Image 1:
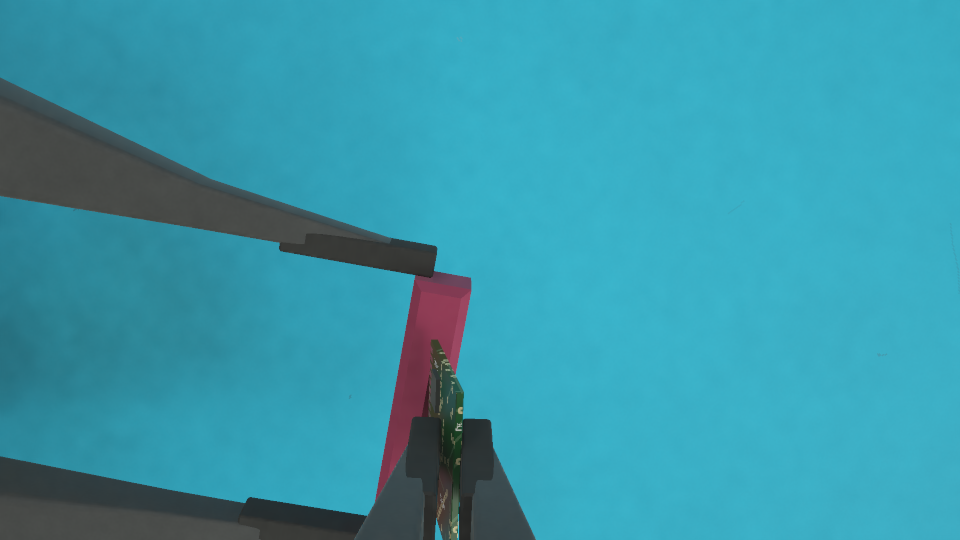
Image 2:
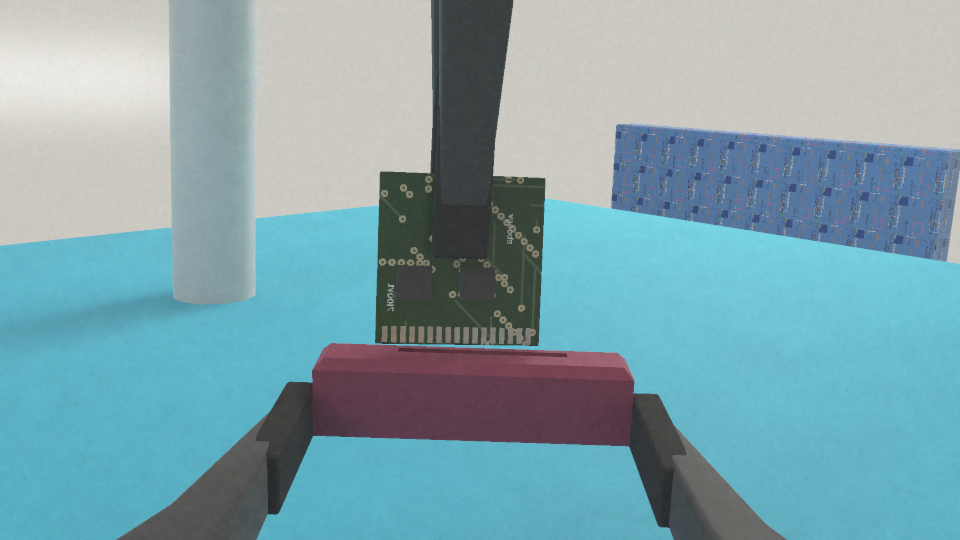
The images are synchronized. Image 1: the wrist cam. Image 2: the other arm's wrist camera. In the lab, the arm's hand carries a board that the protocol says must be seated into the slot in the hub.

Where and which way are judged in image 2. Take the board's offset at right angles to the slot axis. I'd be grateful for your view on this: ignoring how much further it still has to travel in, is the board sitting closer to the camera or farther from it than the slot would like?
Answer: farther
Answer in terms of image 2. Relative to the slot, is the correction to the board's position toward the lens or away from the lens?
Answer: Toward the lens
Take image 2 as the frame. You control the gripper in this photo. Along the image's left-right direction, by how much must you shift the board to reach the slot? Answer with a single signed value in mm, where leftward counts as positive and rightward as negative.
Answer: -6 mm
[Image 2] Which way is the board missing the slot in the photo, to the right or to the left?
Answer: It's missing it to the left.
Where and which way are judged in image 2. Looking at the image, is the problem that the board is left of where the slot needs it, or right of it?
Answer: It's left of it.
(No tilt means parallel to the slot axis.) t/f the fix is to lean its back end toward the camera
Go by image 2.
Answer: true
